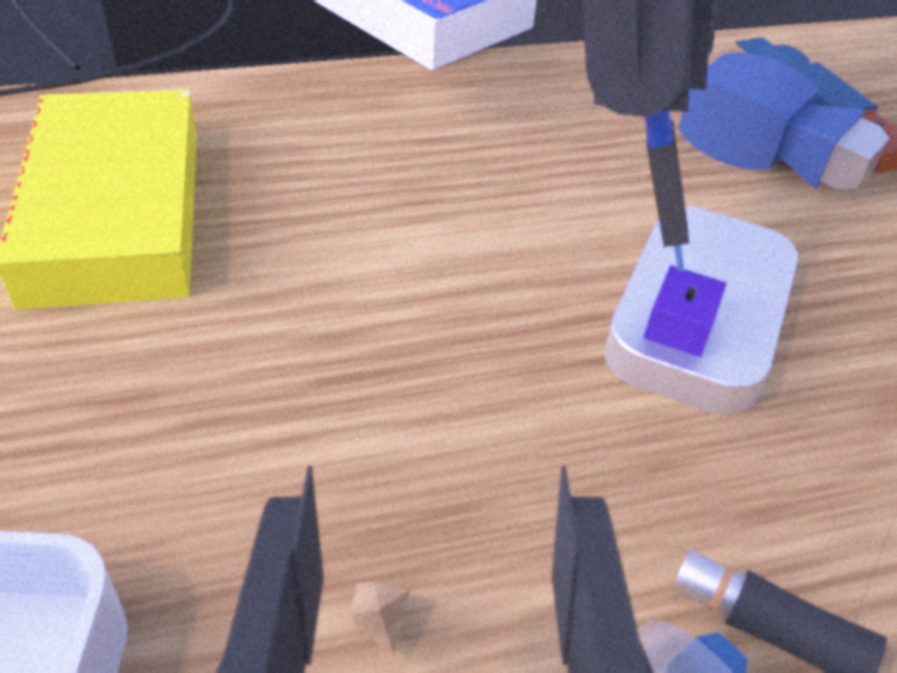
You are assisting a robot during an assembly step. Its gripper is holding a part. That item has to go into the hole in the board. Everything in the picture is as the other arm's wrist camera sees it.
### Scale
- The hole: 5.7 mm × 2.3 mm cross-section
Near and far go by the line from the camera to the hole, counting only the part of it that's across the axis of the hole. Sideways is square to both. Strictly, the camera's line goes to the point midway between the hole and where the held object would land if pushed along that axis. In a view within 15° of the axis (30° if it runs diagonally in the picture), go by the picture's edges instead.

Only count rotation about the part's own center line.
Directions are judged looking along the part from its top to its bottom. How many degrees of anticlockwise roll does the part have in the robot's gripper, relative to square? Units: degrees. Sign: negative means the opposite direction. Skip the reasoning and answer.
18
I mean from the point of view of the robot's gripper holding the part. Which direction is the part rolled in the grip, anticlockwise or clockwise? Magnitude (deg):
Anticlockwise, 18°
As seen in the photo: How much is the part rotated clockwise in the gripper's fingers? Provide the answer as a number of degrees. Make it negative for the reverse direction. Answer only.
-18
